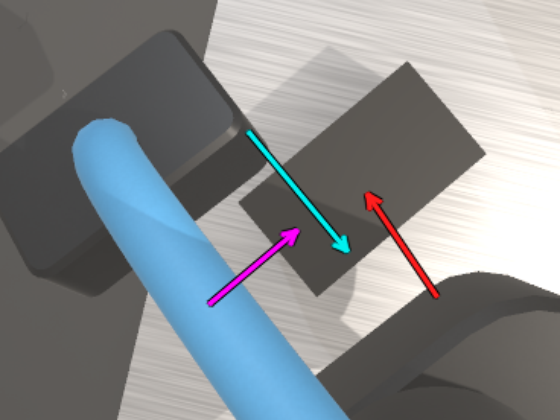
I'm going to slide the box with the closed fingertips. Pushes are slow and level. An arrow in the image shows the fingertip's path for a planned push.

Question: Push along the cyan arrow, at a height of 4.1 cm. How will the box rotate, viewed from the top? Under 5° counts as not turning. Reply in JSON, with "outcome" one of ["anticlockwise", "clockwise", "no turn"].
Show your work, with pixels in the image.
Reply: The push goes from (249, 132) to (346, 250).
In the image, it goes mostly down.
The center of mass is at (358, 180).
The push's line passes left of the center of mass.
Pushing down, left of the center of mass, turns it counterclockwise.
Answer: {"outcome": "anticlockwise"}
